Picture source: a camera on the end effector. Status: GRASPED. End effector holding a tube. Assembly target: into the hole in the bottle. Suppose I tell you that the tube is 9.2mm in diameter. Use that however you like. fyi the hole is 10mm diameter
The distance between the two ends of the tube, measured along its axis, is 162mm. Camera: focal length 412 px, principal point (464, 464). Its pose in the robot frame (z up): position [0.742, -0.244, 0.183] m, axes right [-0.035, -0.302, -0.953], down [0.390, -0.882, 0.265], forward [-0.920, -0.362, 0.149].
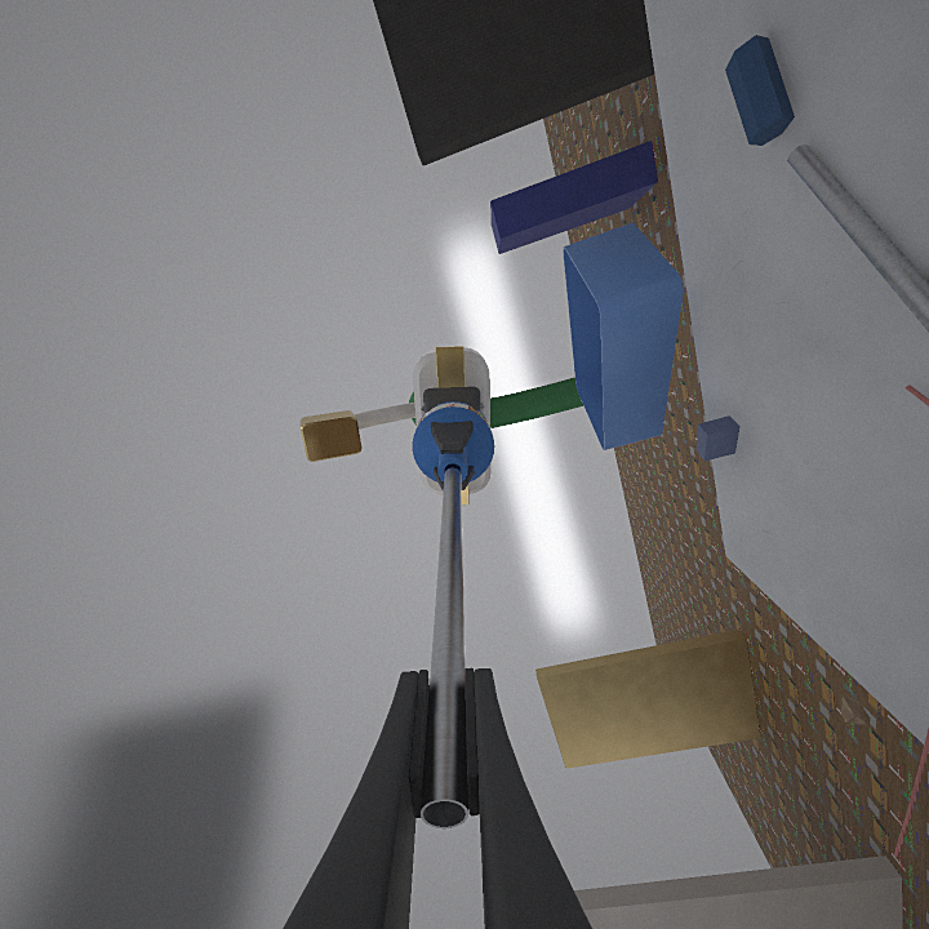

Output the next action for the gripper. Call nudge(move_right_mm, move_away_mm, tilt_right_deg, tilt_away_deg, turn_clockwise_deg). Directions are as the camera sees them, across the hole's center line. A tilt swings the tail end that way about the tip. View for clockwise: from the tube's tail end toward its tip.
nudge(0.0, 0.0, 0, 0, 0)

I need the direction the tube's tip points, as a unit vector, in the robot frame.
[-1.00, 0.00, 0.05]

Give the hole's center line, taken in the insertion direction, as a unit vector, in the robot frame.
[-1.00, 0.00, 0.05]

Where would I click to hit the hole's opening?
(452, 471)

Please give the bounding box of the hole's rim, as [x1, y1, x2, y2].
[444, 463, 461, 479]

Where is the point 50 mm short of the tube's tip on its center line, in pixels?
(451, 520)

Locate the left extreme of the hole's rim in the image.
(444, 471)

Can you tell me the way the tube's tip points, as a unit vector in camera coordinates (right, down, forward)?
[-0.02, -0.38, 0.93]

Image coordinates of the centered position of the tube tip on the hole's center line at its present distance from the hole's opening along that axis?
(452, 475)

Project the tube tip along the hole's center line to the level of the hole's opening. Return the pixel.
(452, 471)

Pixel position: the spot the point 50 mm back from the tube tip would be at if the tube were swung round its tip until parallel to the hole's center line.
(451, 520)
